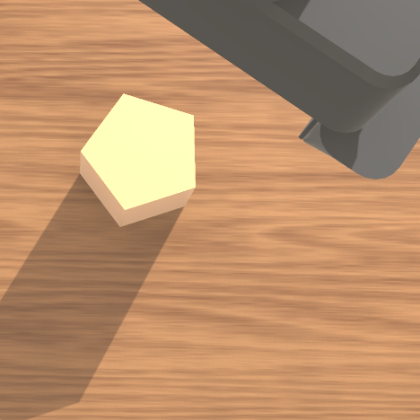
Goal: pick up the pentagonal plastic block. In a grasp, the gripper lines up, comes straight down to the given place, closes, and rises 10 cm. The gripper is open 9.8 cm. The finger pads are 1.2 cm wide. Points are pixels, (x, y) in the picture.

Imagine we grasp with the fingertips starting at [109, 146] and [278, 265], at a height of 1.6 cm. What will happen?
A finger hits the pentagonal plastic block on the way in.
